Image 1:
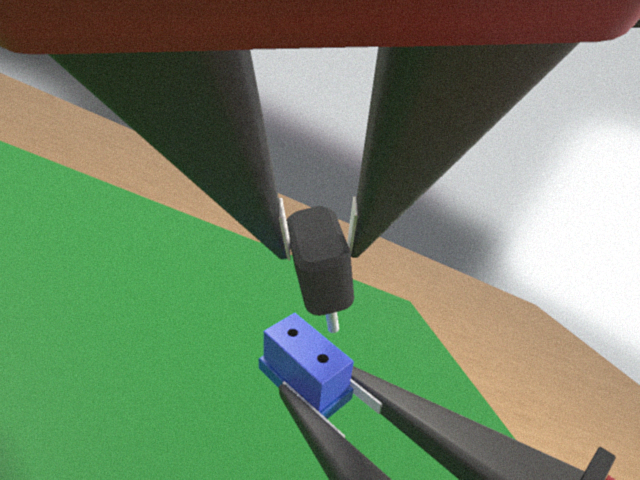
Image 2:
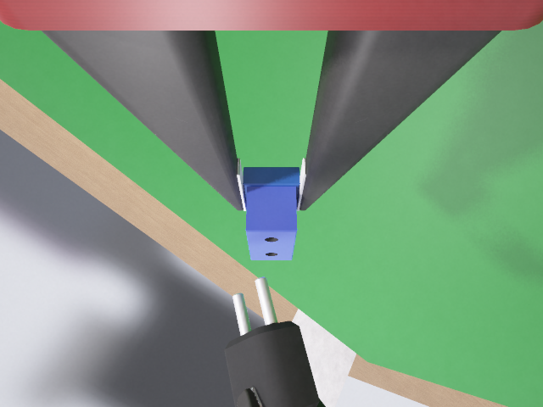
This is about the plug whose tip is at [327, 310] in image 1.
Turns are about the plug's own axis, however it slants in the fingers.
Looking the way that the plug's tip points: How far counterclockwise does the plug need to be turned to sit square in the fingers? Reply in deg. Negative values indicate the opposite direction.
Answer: -12
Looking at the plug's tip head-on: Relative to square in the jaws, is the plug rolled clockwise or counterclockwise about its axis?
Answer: clockwise
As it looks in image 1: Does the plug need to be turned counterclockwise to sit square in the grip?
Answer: no
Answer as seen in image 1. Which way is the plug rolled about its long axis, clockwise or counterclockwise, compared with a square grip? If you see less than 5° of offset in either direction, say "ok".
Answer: counterclockwise
